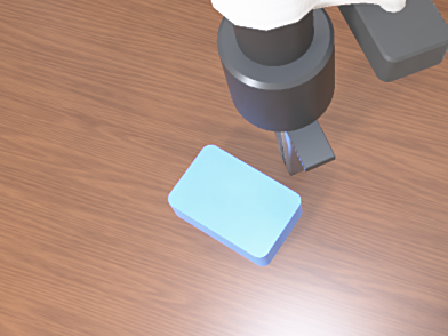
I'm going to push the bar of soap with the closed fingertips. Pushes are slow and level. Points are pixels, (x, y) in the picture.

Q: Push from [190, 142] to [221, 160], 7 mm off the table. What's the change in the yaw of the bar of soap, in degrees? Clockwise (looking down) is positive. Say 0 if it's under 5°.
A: 13
